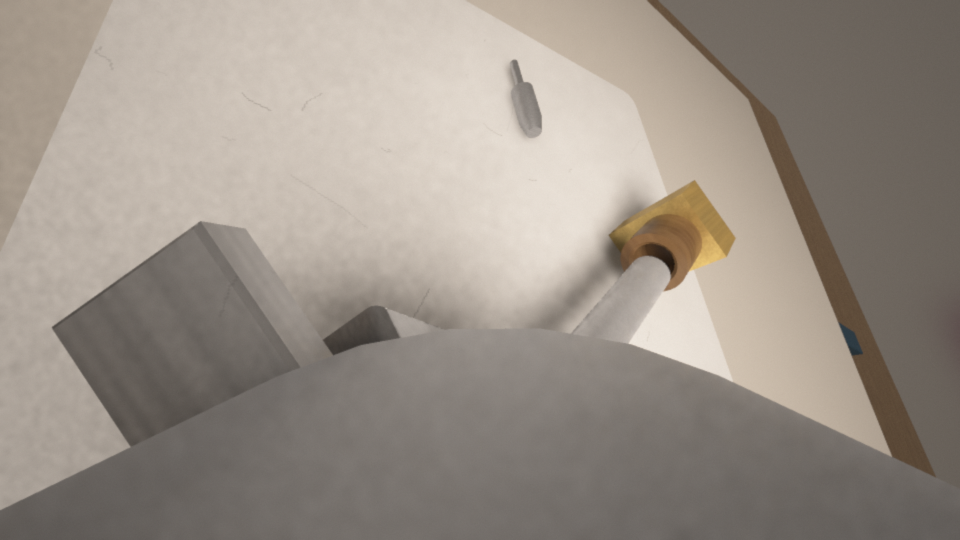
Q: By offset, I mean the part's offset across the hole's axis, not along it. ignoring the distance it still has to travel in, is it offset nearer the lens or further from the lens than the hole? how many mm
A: nearer the lens, 3.3 mm
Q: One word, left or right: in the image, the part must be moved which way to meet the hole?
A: left
